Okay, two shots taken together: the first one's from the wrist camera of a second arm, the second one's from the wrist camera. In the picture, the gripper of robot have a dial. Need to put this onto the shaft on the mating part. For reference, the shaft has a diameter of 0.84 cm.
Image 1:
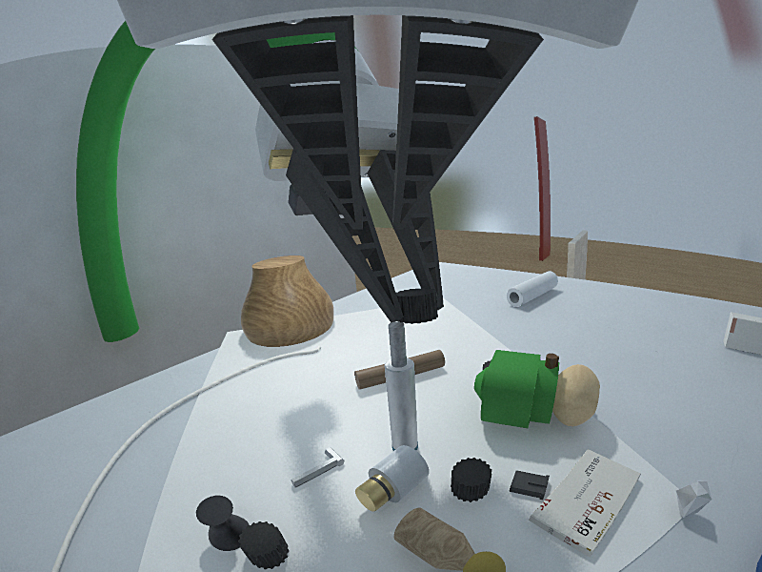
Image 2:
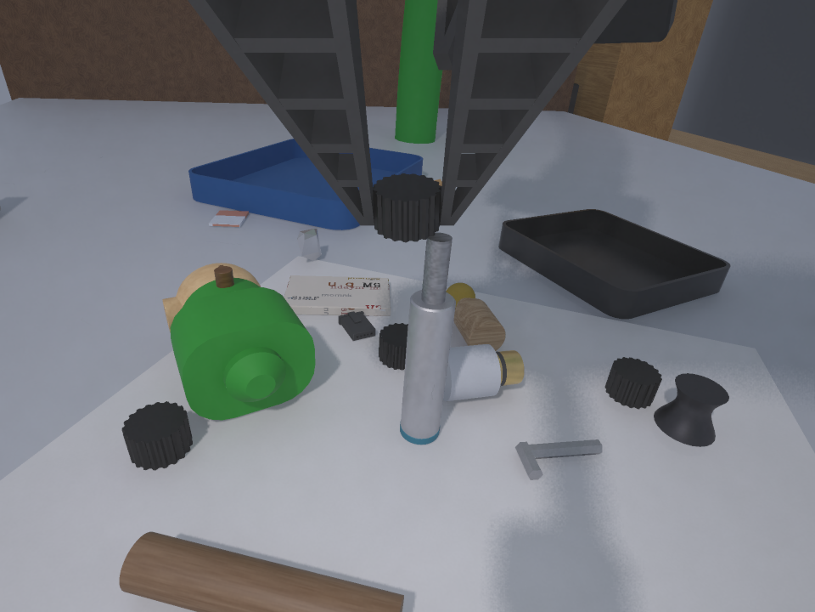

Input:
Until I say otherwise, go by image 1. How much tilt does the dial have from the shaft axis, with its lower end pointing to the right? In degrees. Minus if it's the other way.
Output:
1
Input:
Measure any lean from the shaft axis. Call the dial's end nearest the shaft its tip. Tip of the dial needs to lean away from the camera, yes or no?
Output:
Yes
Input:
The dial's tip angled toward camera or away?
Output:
toward
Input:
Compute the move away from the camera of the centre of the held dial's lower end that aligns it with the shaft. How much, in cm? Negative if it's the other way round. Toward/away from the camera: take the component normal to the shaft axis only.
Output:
-0.28
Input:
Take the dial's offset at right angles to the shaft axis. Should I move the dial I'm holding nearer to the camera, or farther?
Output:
I should move it nearer.
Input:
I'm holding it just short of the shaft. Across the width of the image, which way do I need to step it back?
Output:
To the left.
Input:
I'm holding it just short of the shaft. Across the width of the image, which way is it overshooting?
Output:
To the right.
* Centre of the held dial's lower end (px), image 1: (417, 318)
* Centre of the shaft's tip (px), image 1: (396, 324)
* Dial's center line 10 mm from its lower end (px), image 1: (415, 299)
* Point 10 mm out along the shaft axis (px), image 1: (394, 306)
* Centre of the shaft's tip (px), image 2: (439, 237)
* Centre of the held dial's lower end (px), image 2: (407, 226)
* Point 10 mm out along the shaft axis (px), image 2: (442, 207)
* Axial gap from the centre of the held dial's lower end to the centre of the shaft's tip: 0.17 cm
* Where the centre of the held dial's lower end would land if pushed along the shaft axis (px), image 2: (406, 230)
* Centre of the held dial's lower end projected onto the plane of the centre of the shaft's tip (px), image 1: (417, 321)
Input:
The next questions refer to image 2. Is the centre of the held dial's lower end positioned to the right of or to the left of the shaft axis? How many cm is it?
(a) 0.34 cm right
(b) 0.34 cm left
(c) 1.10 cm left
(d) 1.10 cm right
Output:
c
